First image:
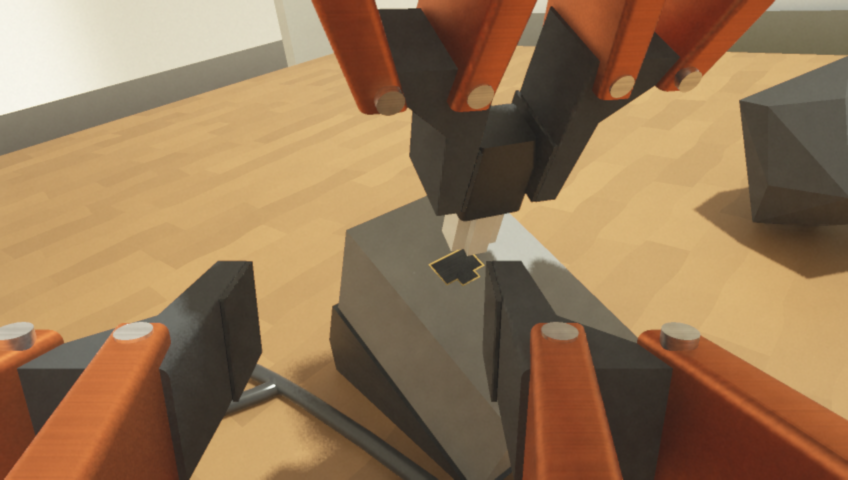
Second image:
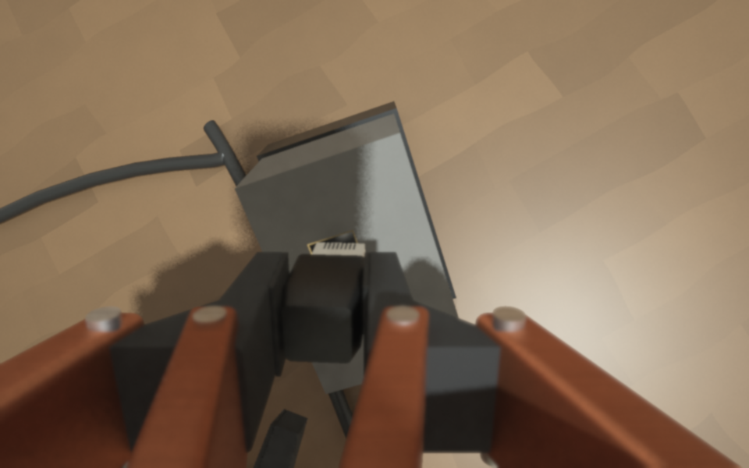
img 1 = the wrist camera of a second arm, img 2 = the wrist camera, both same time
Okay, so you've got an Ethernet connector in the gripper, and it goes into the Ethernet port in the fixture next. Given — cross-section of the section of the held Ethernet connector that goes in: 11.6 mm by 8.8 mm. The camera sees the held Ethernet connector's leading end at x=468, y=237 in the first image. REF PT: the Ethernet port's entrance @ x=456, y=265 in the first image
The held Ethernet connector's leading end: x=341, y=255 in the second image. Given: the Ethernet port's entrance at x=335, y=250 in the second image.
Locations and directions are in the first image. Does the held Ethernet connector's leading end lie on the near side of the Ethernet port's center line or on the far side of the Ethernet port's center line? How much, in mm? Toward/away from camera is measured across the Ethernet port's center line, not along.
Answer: 2.8 mm to the far side

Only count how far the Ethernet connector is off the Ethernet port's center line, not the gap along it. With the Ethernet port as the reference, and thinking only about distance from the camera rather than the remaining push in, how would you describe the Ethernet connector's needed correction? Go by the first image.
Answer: Closer to the camera

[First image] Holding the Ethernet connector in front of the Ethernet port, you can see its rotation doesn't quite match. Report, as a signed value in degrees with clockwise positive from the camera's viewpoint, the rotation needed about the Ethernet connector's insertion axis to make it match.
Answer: -19 degrees

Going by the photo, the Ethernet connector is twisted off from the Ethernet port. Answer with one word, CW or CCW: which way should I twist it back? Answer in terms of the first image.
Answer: CCW

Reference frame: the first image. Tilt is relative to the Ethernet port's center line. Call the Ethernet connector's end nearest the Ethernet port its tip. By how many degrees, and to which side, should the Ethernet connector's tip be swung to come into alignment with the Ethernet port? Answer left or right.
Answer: 3 degrees, left

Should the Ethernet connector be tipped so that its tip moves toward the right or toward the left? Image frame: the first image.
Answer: Its tip should move toward the left.
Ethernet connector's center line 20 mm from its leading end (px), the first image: x=483, y=179
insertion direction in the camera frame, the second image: [-0.01, -0.35, 0.94]
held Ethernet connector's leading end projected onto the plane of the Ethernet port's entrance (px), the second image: x=342, y=243
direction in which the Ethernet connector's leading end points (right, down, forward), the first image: [-0.11, 0.62, 0.77]
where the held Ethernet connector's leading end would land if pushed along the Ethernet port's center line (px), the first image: x=461, y=257

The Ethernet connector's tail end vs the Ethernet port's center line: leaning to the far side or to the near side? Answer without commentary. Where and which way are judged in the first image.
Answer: near side
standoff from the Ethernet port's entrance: 8.1 mm
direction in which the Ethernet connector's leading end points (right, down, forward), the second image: [0.06, -0.37, 0.93]
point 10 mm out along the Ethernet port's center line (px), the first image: x=465, y=239
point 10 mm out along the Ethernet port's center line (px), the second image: x=332, y=265

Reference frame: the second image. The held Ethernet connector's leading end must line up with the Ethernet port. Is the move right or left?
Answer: left

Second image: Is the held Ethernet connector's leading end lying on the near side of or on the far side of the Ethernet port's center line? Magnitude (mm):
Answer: 2.3 mm to the near side

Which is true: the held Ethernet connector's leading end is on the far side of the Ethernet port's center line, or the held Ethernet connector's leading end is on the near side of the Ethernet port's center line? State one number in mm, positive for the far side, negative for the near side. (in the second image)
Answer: -2.3
